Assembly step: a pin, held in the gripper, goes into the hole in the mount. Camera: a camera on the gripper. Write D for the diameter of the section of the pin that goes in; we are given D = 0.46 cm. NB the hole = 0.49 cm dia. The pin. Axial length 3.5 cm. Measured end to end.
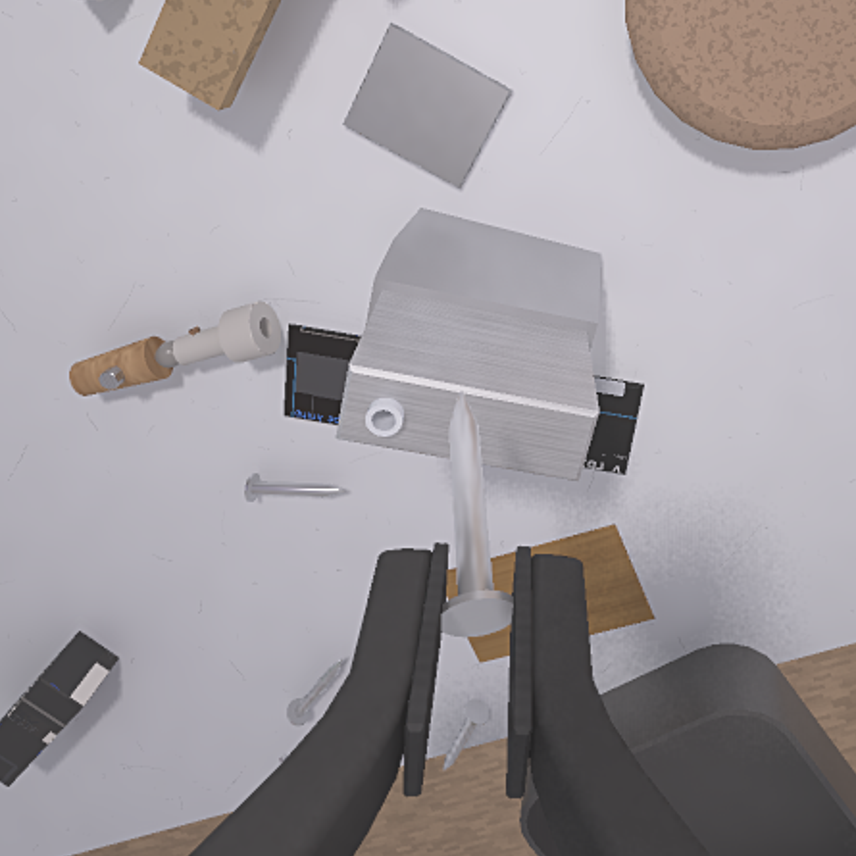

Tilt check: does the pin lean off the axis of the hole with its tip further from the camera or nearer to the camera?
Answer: Nearer
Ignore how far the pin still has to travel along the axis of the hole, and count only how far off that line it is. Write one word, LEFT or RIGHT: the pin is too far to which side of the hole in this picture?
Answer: RIGHT
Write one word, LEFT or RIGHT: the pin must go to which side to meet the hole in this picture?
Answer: LEFT
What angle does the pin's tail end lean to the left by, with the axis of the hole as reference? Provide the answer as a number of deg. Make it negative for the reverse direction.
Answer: -12
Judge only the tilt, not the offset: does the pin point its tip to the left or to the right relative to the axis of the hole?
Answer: Left
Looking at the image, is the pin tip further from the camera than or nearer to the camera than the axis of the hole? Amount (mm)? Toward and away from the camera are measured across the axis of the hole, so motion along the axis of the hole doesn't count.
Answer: Nearer, 27.7 mm
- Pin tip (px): [461, 392]
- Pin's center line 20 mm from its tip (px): [469, 506]
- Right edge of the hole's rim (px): [395, 422]
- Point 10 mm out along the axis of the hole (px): [374, 450]
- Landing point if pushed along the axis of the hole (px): [473, 314]
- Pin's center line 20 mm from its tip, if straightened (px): [448, 472]
